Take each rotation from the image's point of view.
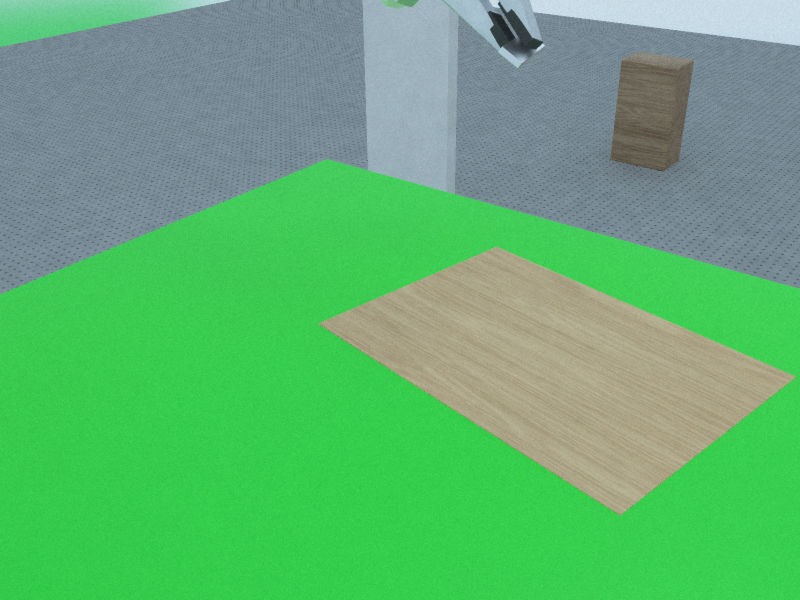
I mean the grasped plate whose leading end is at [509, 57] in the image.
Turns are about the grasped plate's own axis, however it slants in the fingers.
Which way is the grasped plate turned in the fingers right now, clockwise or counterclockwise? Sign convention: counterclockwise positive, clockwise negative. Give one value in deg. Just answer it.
12

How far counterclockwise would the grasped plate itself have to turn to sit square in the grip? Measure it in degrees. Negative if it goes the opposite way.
-12

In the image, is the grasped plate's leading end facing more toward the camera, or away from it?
toward
